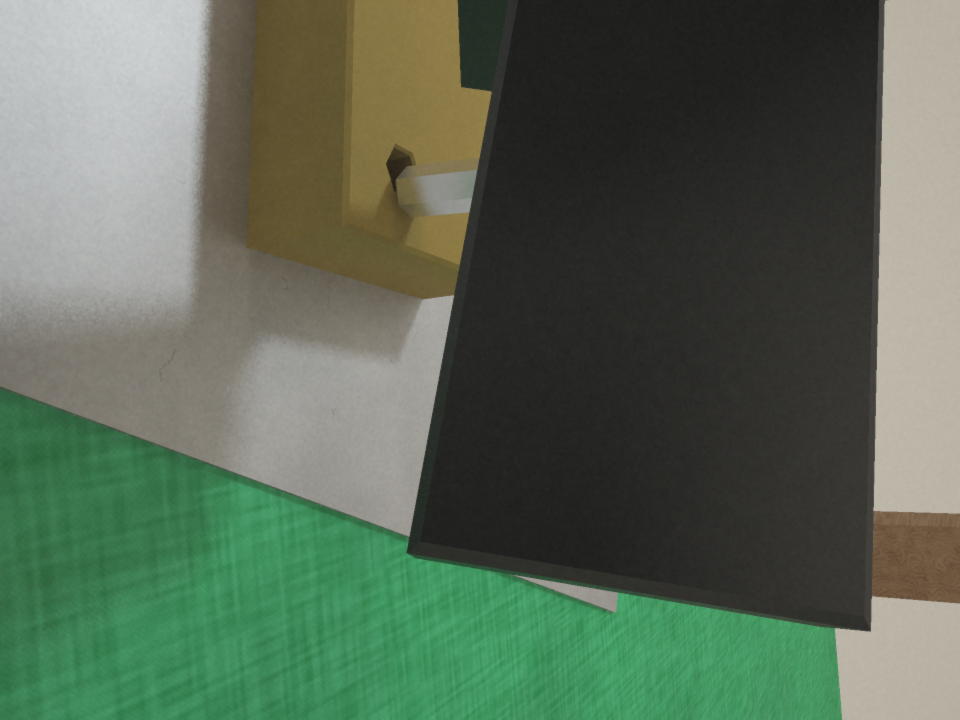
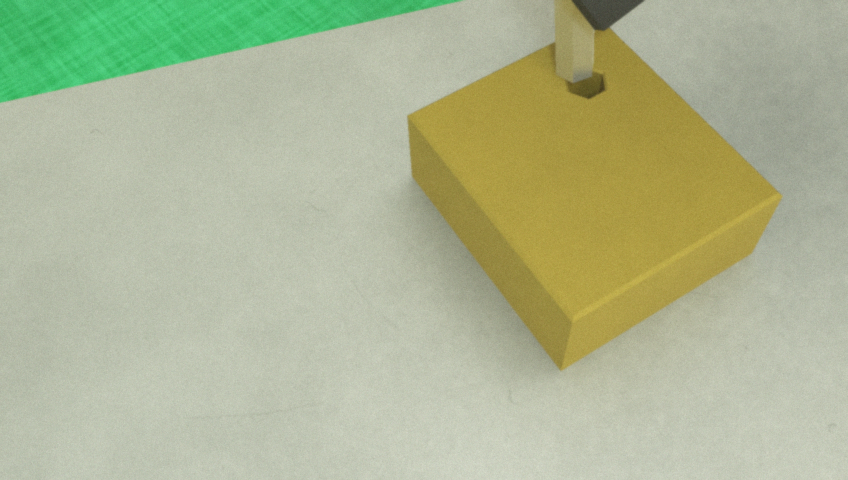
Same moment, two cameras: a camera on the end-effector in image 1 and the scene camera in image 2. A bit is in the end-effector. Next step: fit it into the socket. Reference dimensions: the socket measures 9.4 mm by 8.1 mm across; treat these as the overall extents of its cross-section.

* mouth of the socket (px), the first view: [403, 172]
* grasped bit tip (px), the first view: [406, 192]
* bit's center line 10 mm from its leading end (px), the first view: [454, 187]
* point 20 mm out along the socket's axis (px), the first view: [497, 149]
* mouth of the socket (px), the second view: [585, 81]
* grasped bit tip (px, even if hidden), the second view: [574, 69]
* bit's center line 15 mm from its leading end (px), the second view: [574, 20]
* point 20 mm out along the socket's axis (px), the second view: [597, 15]
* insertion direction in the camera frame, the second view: [0.03, 0.53, 0.85]
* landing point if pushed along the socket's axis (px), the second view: [574, 71]
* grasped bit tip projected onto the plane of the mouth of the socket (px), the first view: [404, 192]
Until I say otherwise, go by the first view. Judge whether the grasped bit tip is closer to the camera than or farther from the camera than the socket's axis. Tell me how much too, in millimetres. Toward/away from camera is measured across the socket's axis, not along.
closer, 1.4 mm
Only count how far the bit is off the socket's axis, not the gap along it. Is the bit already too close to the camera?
Yes
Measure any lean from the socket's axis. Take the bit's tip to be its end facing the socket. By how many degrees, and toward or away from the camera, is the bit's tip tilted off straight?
3 degrees, toward the camera.
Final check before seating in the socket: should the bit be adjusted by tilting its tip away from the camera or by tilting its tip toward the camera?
It should be adjusted by tilting its tip 3° away from the camera.
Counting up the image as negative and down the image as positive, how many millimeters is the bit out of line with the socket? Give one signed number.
+3.6 mm
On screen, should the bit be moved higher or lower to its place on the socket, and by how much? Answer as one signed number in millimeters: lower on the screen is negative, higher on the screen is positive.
+3.6 mm
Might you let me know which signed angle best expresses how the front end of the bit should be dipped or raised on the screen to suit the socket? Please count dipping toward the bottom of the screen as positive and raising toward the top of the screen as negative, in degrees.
+6°
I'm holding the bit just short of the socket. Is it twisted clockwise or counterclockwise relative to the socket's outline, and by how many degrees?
Clockwise, 12 degrees.
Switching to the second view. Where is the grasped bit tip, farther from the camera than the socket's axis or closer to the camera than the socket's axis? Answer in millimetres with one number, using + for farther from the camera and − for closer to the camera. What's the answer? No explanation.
2.6
